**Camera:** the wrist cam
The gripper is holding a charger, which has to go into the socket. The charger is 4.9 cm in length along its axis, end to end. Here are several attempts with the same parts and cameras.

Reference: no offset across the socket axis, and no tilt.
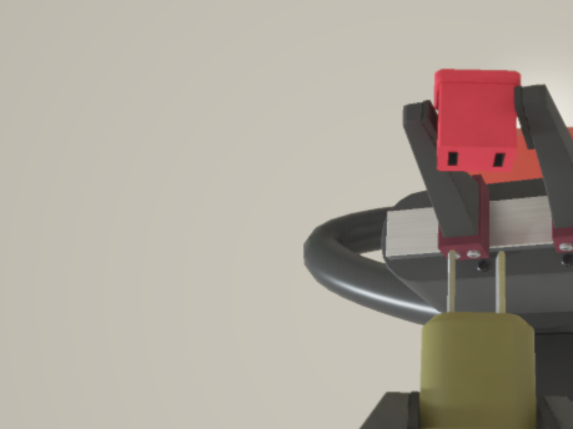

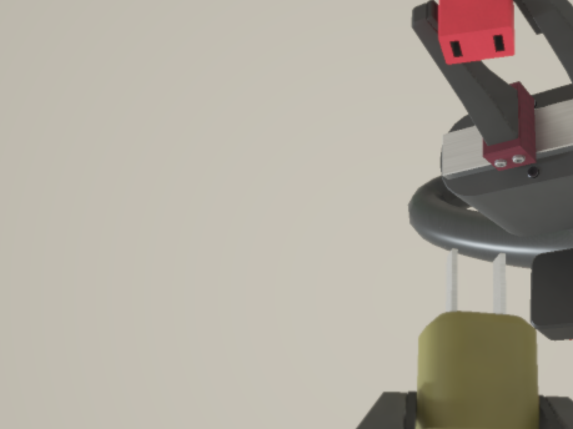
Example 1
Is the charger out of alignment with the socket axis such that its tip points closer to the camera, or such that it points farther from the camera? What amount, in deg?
Farther, 2°
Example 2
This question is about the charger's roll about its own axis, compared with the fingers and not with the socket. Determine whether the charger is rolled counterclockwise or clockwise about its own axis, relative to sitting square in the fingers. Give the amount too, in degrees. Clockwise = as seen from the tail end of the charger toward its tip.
Clockwise, 11°
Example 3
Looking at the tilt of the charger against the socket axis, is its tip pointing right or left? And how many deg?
0°

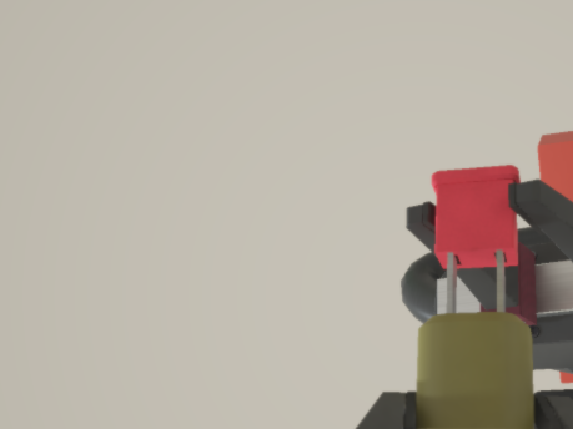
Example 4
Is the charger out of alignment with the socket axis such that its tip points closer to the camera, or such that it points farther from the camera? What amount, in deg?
0°
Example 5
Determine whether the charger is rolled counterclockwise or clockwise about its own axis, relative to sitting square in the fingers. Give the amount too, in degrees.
Counterclockwise, 12°
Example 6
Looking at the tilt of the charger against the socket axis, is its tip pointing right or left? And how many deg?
0°

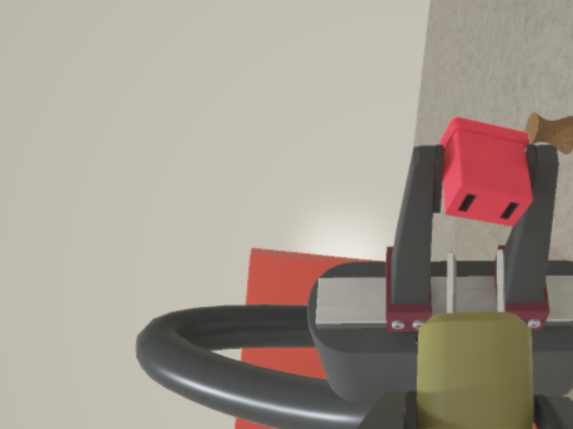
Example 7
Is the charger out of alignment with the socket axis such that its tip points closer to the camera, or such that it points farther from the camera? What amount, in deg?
Closer, 11°
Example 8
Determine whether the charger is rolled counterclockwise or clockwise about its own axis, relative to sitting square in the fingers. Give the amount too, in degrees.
Counterclockwise, 11°
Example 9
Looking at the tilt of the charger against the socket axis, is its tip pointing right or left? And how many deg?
Right, 5°

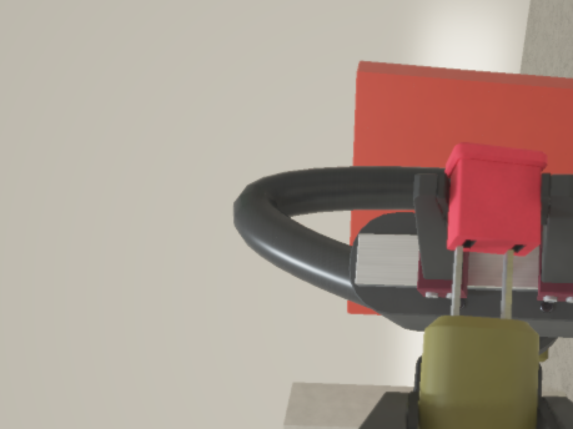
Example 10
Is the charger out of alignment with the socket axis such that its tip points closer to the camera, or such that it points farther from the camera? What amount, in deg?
Closer, 1°
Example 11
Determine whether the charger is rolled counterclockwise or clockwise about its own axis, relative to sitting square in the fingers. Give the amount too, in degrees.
Clockwise, 3°
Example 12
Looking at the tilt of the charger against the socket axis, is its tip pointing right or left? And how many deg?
Right, 1°

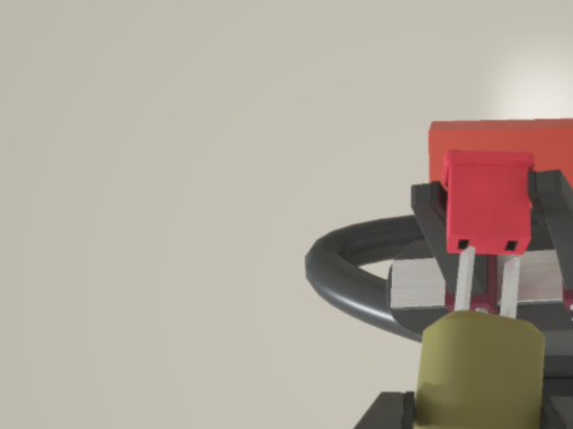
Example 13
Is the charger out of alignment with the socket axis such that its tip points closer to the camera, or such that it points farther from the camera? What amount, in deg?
Farther, 1°
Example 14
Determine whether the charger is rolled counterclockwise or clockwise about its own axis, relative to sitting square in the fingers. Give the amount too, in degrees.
Clockwise, 18°
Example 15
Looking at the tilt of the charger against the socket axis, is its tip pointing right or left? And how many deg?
Right, 5°

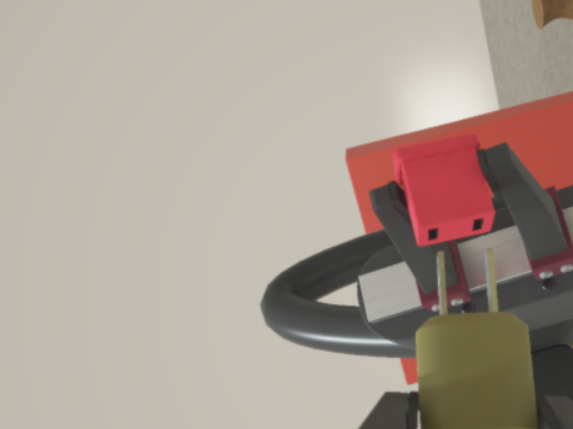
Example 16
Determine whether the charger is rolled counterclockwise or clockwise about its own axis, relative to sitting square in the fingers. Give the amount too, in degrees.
0°
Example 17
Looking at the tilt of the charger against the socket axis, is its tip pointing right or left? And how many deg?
Right, 11°

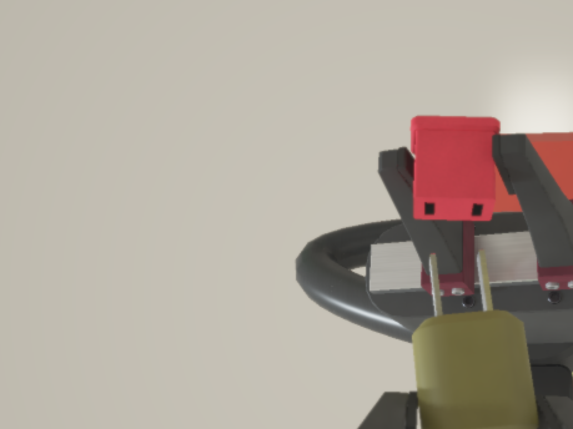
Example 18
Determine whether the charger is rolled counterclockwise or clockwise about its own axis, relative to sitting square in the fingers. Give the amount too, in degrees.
0°
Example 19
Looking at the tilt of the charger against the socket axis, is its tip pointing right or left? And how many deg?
Left, 7°
